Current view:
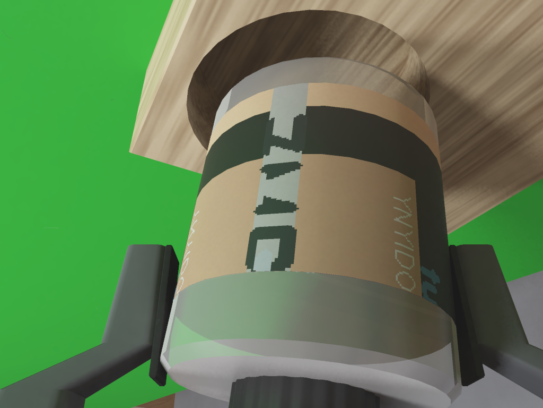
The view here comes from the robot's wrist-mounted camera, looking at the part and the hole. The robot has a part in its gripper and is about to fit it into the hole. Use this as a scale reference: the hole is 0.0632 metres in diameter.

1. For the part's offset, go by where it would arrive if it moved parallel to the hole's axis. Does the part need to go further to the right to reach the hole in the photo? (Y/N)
N
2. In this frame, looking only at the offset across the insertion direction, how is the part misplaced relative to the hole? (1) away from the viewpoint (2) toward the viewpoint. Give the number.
1
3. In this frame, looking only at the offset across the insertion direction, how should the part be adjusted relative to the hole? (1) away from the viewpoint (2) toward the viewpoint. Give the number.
2
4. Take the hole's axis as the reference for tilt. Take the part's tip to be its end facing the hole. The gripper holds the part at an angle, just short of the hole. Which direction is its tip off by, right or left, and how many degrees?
Right, 6 degrees
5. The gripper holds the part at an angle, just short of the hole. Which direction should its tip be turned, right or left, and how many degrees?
Left, 6 degrees
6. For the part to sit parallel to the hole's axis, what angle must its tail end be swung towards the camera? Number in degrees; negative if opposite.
1
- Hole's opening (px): x=306, y=116
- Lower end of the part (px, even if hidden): x=322, y=137
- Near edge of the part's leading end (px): x=318, y=58
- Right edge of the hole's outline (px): x=428, y=105
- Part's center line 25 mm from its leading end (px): x=317, y=218
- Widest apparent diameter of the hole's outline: 243 px
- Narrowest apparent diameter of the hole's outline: 174 px
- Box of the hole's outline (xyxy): [186, 10, 429, 185]
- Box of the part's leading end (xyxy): [223, 58, 427, 193]
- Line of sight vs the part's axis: 50 degrees
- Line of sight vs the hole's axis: 46 degrees
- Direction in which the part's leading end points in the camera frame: [0.11, -0.85, 0.52]
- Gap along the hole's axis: 4.4 mm
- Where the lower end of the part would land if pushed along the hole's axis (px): x=321, y=125
